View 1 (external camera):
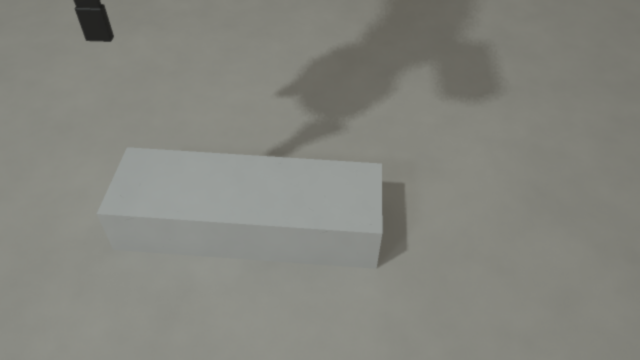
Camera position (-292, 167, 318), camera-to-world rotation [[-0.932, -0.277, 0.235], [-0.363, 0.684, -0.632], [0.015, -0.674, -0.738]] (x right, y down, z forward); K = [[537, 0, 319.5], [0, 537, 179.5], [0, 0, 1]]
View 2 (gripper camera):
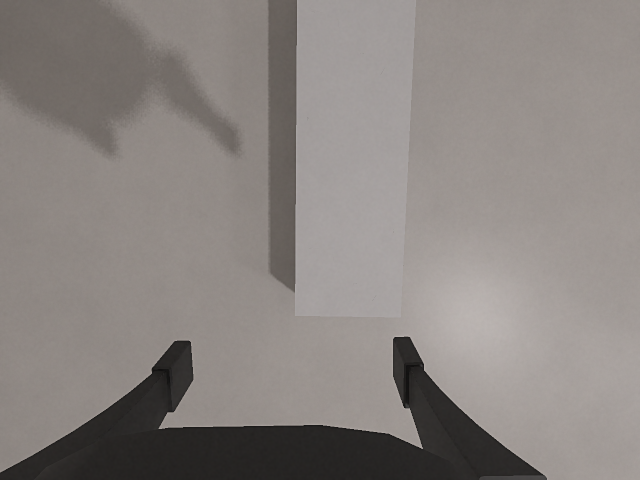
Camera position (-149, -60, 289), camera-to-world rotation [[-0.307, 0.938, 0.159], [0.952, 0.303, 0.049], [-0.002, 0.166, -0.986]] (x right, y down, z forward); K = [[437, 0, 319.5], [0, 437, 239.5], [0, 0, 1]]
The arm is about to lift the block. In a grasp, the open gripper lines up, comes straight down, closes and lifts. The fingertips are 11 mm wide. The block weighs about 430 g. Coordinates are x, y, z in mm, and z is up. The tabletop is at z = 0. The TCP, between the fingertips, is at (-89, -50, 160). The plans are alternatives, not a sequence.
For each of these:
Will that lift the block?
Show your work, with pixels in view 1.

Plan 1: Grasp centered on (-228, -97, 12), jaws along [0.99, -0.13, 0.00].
Open fingertips: (325, 175) and (399, 205)
Their height above the table: 12 mm
Way in: clear.
The fingers overlap it by 29 mm from their tips.
They meet a corner or a slope.
That's too steep for friction to hold.
Answer: No.

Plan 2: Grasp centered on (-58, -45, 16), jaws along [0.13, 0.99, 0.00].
Open fingertips: (99, 199) and (156, 146)
Their height above the table: 16 mm
Way in: clear.
The fingers overlap it by 25 mm from their tips.
They meet a corner or a slope.
That's too steep for friction to hold.
Answer: No.
